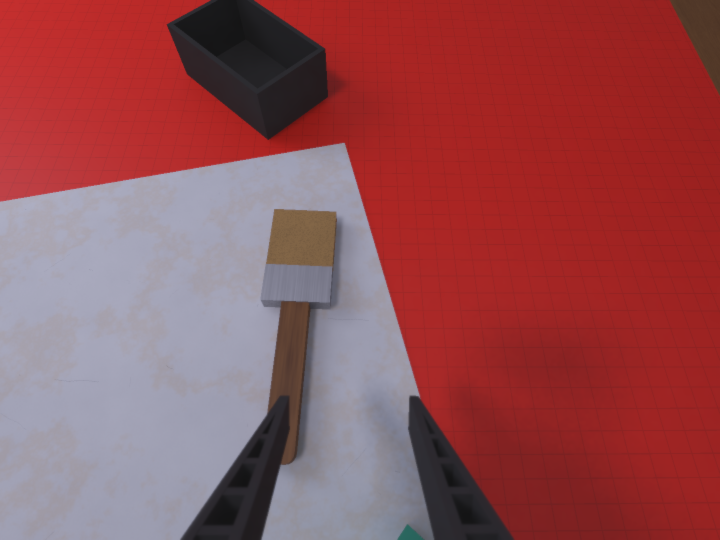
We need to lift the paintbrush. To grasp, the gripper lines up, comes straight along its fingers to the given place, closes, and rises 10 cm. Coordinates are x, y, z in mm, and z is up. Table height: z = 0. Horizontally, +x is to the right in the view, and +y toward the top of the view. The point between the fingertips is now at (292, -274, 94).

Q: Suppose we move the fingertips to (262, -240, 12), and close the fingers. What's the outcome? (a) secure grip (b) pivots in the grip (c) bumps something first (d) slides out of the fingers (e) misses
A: a

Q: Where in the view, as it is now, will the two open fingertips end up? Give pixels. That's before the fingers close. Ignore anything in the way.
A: (260, 370) and (338, 370)

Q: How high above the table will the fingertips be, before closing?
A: 12 mm

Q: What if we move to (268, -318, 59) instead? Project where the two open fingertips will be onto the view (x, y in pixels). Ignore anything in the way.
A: (235, 533) and (347, 533)

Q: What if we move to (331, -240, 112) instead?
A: (388, 316) and (508, 317)

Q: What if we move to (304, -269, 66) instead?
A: (322, 410) and (424, 410)
